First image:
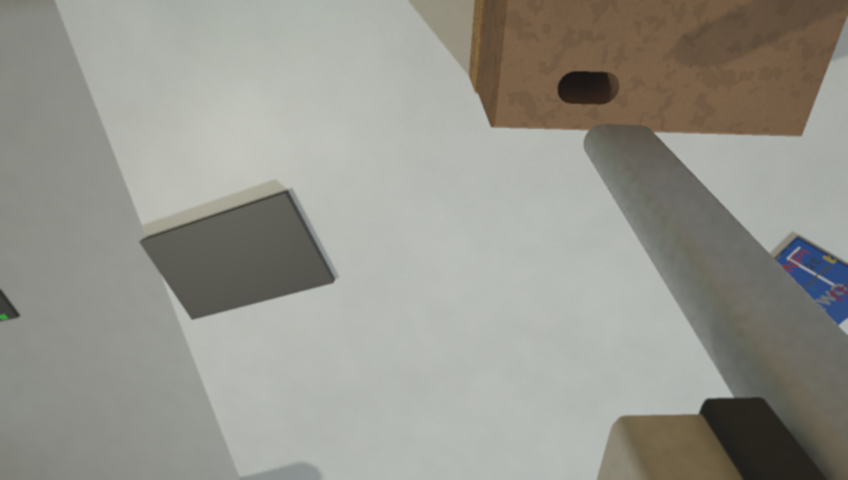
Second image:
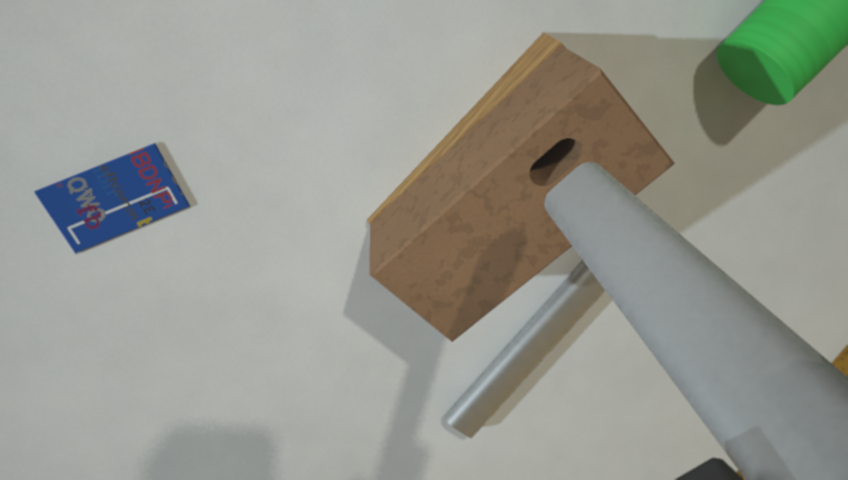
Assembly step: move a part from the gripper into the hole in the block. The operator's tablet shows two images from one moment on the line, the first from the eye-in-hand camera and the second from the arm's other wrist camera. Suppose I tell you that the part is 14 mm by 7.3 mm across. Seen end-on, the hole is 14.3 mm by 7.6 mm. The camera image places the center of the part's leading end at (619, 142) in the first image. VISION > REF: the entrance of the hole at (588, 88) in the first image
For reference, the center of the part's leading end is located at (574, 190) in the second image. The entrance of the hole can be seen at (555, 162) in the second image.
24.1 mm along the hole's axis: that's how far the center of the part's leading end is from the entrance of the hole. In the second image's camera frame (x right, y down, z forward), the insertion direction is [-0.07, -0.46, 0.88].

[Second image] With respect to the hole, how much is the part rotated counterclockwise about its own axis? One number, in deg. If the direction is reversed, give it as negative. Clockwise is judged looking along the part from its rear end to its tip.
0.0
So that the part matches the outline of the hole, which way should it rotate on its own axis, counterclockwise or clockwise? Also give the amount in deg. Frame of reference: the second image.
0.0°
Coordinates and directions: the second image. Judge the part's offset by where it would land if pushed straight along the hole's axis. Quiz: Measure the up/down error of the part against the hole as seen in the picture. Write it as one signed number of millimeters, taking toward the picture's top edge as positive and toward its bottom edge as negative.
+2.9 mm
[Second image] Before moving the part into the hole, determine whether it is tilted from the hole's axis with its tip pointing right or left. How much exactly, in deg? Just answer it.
1.3° left
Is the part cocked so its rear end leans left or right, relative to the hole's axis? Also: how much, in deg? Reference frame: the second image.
1.3° right
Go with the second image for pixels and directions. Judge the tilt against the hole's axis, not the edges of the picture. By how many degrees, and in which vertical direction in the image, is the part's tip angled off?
2.1° down
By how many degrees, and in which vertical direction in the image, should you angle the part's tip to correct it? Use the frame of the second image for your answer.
2.1° up
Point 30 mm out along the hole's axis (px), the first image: (632, 131)
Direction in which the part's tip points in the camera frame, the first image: [0.02, -0.51, 0.86]
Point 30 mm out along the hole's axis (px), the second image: (597, 214)
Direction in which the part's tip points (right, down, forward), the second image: [-0.10, -0.43, 0.90]
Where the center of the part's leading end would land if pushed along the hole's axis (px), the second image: (544, 151)
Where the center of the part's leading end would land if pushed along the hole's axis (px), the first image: (586, 106)
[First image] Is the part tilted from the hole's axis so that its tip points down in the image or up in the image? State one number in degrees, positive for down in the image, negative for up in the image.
-0.5
